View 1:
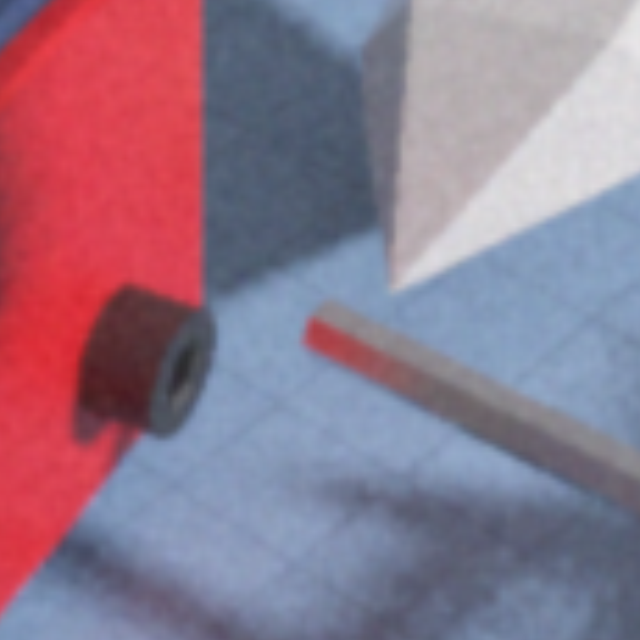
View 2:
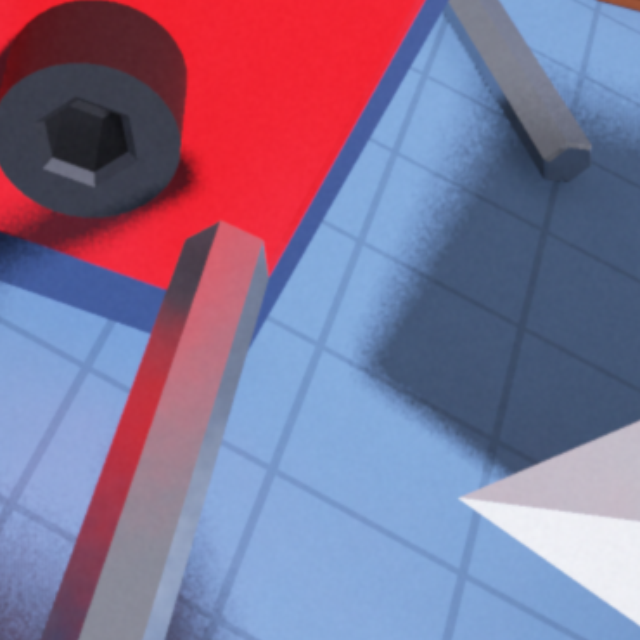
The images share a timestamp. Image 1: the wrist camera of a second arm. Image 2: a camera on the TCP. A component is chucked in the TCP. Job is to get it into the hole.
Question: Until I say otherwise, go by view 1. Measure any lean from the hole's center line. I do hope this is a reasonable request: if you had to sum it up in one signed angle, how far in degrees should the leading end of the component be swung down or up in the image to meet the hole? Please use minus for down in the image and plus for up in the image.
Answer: -6°
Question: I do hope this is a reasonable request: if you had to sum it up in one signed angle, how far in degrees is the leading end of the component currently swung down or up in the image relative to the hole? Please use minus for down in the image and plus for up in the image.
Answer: +6°
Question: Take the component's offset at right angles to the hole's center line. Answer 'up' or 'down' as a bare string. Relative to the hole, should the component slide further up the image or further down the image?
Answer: down
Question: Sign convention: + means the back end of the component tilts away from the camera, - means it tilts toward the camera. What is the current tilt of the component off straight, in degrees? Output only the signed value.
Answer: -6
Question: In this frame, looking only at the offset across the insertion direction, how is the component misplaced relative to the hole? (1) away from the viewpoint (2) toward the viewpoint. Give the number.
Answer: 1
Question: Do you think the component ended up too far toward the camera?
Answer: No
